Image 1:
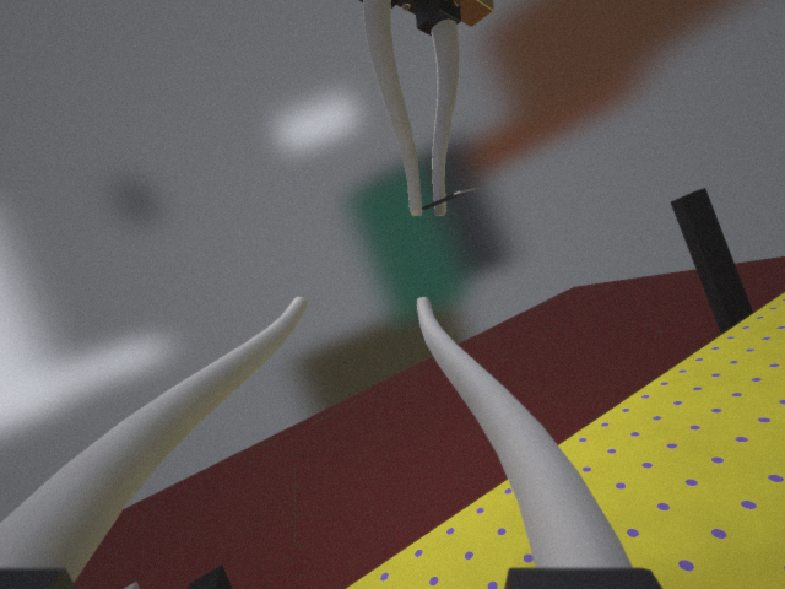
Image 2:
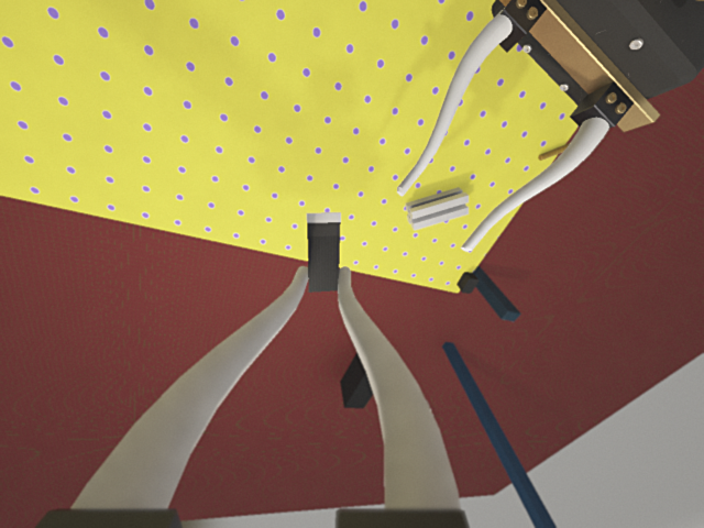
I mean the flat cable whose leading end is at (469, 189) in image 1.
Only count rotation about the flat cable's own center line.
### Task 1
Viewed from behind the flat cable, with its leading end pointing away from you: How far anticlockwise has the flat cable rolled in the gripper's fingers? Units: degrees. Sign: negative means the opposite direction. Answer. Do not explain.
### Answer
-10

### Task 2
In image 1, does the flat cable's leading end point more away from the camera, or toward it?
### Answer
Toward
